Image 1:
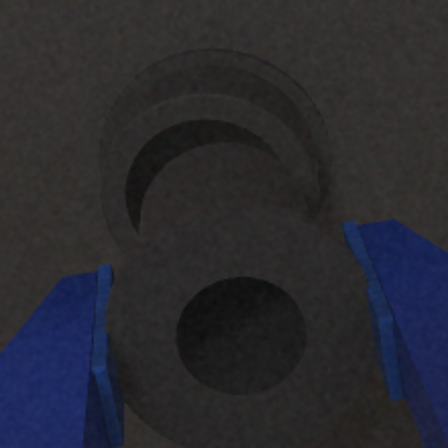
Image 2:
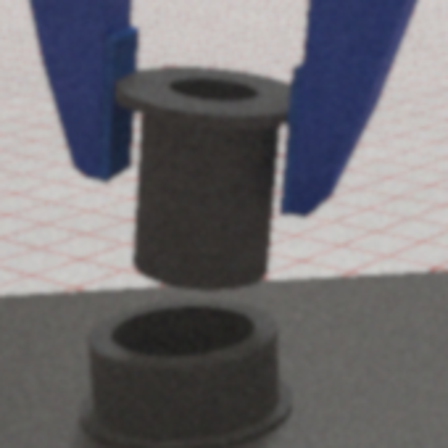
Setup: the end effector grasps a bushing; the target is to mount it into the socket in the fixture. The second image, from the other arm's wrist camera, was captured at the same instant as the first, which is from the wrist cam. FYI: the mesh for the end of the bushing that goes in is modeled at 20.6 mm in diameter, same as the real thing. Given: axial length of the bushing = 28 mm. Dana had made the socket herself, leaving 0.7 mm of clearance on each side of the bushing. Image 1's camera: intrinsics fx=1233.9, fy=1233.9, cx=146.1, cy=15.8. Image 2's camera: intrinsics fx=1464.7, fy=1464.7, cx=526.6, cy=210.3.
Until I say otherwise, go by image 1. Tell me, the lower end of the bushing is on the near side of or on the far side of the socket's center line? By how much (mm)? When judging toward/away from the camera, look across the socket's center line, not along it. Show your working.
Image 1: leading end at [223, 221], socket at [208, 197]
Image 2: leading end at [201, 265], socket at [183, 330]
Let g be the gap along the axis, d the offset away from image 1's camera, and s the offset to the right in image 1
s ≈ 2.4 mm
In image 1 it looks 2.5 mm out along the axis: 0.41 g + 0.91 d - 0.02 s = 2.5
In image 2 it looks 9.7 mm out along the axis: 0.94 g - 0.27 d - 0.23 s = 9.7
Solving: g = 10.4 mm, d = -1.9 mm
=> 1.9 mm to the near side

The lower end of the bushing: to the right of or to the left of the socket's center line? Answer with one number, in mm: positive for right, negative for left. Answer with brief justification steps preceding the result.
Leading end at [223, 221], socket at [208, 197]
Gap along the axis ≈ 10.4 mm
Pushed straight in, it lands at [228, 187]
Its miss has a component of 18.3 px right
Scale that way ≈ 7.64 px/mm
Offset = 18.3 / 7.64 = 2.4 mm
=> 2.4

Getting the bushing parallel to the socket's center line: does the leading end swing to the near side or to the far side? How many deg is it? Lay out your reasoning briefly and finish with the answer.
Leading end at [223, 221]
20 mm back along its center line: [235, 299]
If it were straight, that would be at [213, 300]
The difference has a component of 4.9 px to the near side
At about 8.36 px/mm, that's 4.9 / 8.36 = 0.6 mm
Its rear end leans asin(0.6 / 20) = 2° that way, so its leading end points to the far side
=> 2° to the near side

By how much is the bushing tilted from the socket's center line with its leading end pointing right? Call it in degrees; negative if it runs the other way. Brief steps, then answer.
Leading end at [223, 221]
20 mm back along its center line: [235, 299]
If it were straight, that would be at [213, 300]
The difference has a component of 21.9 px right
At about 9.36 px/mm, that's 21.9 / 9.36 = 2.3 mm
Its rear end leans asin(2.3 / 20) = 7° that way, so its leading end points left
=> -7
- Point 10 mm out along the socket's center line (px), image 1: [202, 230]
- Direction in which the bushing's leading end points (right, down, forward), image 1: [0.00, -0.26, 0.97]
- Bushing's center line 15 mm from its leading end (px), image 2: [207, 172]
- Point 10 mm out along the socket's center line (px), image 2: [180, 269]
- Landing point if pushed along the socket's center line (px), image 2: [204, 328]

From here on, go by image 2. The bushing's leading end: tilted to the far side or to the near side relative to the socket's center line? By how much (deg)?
3° to the far side

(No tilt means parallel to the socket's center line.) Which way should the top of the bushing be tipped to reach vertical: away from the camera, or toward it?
away
